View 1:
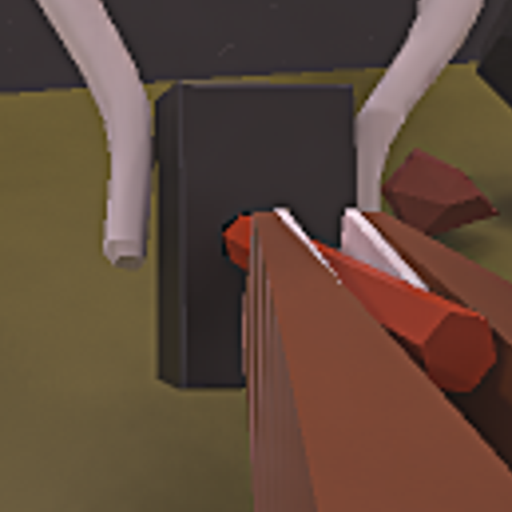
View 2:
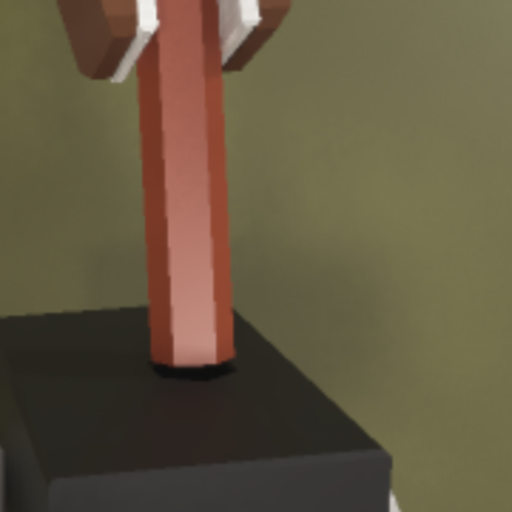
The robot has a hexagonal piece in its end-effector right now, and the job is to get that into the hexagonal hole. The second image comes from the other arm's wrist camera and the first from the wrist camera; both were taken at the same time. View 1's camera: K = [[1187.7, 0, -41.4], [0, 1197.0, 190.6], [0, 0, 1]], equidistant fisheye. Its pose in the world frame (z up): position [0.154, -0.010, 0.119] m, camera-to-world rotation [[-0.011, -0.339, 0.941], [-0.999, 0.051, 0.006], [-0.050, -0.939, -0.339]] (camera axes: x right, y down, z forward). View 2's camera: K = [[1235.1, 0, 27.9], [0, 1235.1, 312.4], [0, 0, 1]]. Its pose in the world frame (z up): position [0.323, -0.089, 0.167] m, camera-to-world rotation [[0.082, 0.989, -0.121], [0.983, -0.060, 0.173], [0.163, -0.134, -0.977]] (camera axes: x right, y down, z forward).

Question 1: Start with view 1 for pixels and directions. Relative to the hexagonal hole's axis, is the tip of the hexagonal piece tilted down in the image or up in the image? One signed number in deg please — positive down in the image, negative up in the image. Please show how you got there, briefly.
Tip at (248,240)
50 mm back along its center line: (366,302)
If it were straight, that would be at (365,226)
The difference has a component of 75.8 px down in the image
At about 9.25 px/mm, that's 75.8 / 9.25 = 8.2 mm
Its rear end leans asin(8.2 / 50) = 9° that way, so its tip points up in the image
So: -9

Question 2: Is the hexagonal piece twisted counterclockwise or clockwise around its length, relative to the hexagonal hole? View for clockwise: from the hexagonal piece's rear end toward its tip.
Counterclockwise
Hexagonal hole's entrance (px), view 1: (247,240)
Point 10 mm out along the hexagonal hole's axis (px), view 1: (265,238)
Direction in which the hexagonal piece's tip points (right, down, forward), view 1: [-0.02, -0.10, 1.00]
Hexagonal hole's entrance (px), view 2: (192,366)
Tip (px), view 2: (192,359)
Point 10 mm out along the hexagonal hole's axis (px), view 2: (192,268)
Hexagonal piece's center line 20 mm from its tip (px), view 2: (183,154)
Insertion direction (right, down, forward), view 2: [0.04, 0.96, 0.29]
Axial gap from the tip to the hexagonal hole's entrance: 0.8 mm
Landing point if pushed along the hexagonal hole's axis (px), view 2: (192,366)
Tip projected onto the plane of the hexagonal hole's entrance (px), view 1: (247,240)
